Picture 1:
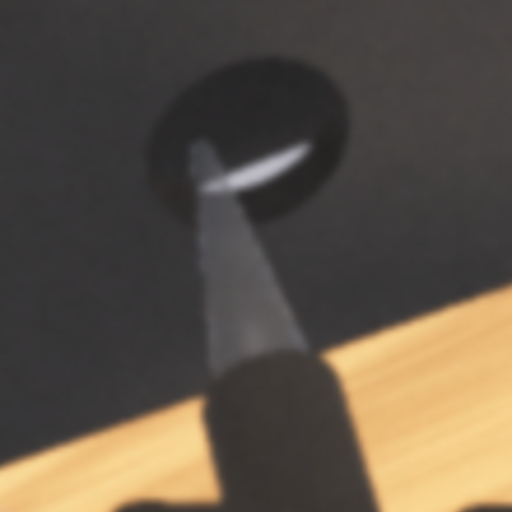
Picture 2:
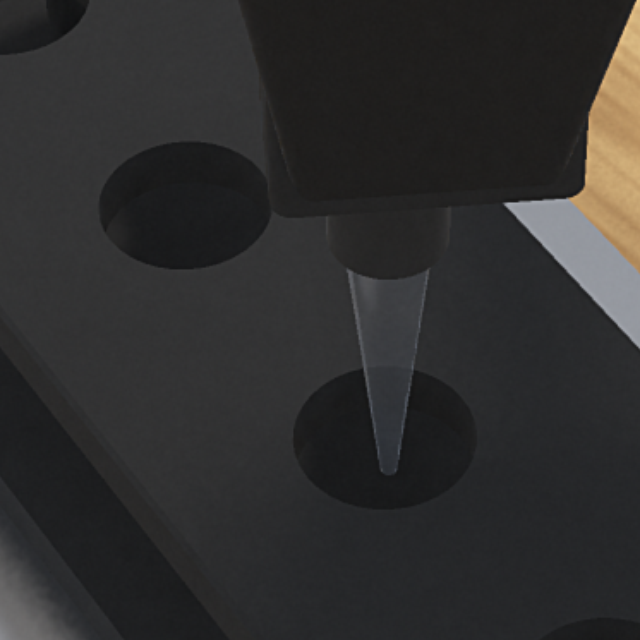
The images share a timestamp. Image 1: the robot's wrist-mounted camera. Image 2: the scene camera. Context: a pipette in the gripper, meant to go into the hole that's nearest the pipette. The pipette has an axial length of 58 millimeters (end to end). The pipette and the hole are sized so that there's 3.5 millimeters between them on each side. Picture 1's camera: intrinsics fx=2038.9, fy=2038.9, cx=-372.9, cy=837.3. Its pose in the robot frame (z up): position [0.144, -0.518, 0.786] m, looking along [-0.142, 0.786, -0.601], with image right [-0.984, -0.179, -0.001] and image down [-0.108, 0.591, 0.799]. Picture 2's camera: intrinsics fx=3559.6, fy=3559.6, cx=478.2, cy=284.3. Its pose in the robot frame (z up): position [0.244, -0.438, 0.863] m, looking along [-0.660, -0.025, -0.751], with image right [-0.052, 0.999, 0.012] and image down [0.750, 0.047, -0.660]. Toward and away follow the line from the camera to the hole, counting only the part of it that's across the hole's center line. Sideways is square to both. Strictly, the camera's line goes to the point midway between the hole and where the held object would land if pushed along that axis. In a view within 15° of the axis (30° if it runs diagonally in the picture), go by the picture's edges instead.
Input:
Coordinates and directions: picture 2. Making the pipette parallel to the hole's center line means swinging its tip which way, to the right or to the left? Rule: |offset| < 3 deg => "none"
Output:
none

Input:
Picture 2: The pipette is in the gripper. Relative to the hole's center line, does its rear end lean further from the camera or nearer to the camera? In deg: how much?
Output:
0 deg

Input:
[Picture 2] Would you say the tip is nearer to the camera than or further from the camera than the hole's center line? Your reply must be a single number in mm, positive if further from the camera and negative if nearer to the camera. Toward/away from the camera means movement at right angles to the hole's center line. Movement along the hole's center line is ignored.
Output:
-3

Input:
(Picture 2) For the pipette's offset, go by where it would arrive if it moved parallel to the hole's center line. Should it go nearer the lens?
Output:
No
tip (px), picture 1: (200, 147)
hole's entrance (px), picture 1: (246, 147)
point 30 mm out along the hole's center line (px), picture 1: (347, 478)
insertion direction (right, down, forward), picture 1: [0.00, -0.80, 0.60]
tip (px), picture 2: (388, 468)
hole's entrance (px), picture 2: (384, 436)
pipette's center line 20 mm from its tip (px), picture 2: (388, 272)
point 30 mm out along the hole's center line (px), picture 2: (381, 131)
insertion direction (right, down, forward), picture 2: [-0.01, 0.66, 0.75]
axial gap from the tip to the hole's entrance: 0 mm
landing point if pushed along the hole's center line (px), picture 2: (388, 470)
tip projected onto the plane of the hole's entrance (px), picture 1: (200, 146)
